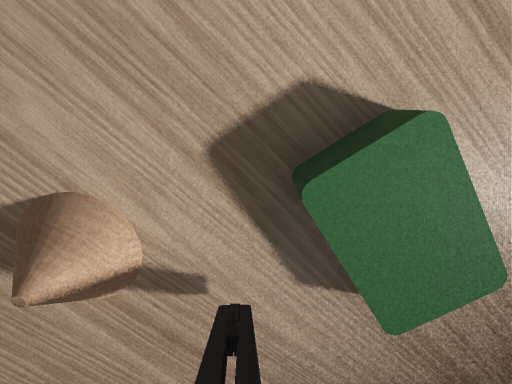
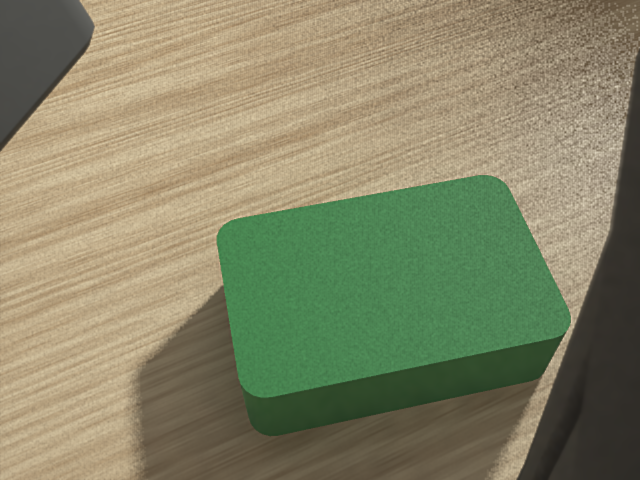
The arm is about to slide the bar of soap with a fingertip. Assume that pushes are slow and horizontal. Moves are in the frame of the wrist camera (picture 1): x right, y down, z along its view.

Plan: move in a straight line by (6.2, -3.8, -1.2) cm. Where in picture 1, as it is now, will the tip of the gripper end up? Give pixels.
(376, 237)

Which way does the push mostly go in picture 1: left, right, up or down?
right

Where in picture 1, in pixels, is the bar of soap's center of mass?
(394, 225)

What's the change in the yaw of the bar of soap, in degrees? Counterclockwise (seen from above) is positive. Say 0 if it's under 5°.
0
